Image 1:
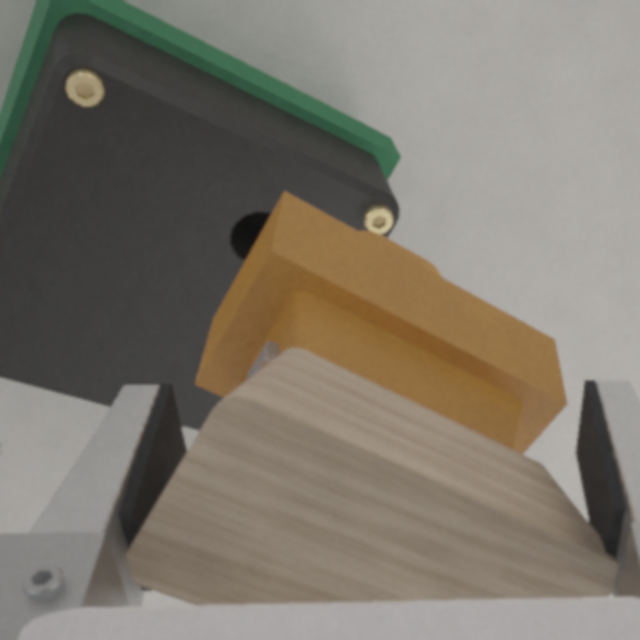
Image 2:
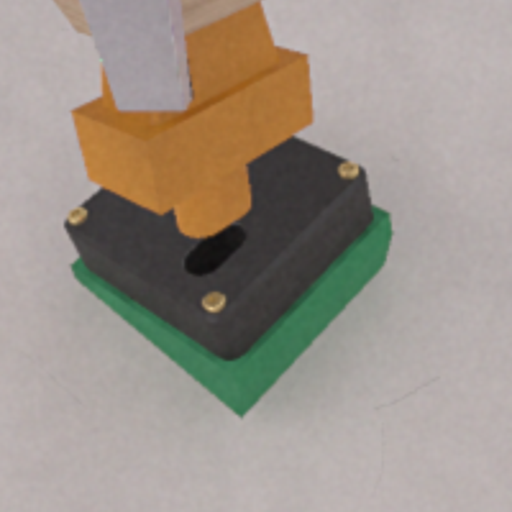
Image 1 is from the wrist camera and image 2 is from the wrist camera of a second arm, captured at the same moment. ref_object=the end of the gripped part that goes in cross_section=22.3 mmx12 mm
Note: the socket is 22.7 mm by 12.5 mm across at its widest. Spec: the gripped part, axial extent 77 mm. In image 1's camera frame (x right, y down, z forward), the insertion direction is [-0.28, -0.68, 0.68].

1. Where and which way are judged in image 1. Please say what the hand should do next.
Swing the gripped part's tail end 13 degrees right and 6 degrees away from the camera, pivoting on its leading end. Move the gripped part 18.9 mm left and 8.0 mm away from the camera. Then guide it straight in.

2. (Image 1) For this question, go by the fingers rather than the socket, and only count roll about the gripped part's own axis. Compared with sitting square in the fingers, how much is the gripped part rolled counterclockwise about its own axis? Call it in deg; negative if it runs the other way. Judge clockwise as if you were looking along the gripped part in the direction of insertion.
-32
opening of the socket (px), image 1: (282, 248)
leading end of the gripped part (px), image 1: (389, 270)
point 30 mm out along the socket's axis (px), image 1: (305, 328)
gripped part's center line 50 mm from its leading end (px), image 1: (383, 439)
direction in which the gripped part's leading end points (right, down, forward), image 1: [-0.05, -0.67, 0.74]
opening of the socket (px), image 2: (214, 248)
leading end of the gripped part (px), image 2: (215, 216)
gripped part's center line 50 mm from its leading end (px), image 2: (185, 37)
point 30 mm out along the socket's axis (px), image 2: (189, 178)
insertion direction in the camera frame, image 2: [0.19, 0.65, 0.74]
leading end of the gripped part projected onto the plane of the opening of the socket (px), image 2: (242, 291)
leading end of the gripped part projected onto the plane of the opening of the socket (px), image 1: (355, 189)

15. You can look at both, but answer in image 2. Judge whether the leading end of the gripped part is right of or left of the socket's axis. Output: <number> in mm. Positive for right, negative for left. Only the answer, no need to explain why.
3.3

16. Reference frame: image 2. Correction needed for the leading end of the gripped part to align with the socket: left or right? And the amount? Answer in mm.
left, 3.3 mm
